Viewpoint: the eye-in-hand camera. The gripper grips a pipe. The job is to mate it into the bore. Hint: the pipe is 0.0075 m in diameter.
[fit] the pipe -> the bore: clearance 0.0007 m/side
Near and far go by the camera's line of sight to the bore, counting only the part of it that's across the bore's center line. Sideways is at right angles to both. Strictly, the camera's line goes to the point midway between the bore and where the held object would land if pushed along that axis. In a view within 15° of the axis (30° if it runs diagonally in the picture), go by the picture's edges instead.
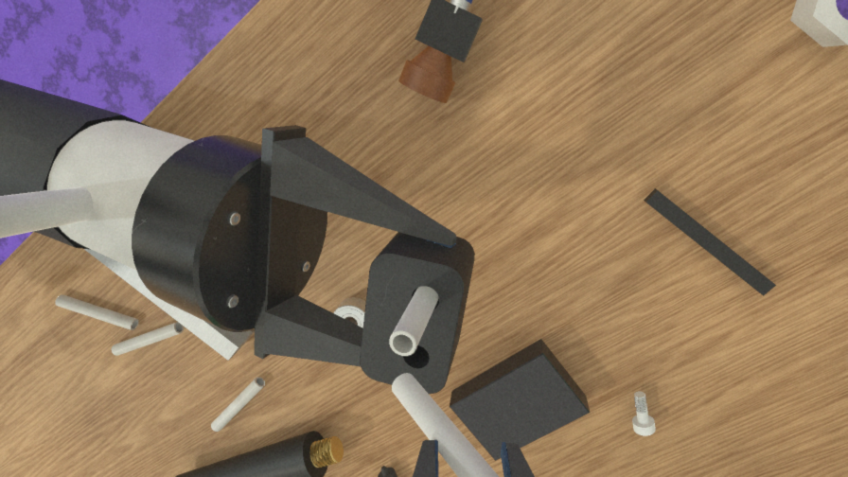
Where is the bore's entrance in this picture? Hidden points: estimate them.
(416, 356)
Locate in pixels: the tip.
(402, 383)
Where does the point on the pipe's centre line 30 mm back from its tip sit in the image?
(459, 454)
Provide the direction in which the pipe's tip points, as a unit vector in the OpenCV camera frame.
[-0.51, -0.36, 0.79]
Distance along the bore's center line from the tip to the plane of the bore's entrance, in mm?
17.2 mm
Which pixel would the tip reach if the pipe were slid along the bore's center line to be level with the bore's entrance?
(416, 353)
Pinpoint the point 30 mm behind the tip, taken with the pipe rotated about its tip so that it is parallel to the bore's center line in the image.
(370, 456)
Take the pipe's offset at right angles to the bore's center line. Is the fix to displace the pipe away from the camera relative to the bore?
Yes
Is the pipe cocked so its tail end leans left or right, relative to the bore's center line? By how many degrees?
right, 42 deg
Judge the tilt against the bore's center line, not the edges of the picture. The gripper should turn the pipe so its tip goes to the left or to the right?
So the tip goes to the right.
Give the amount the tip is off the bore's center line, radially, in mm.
1.3 mm
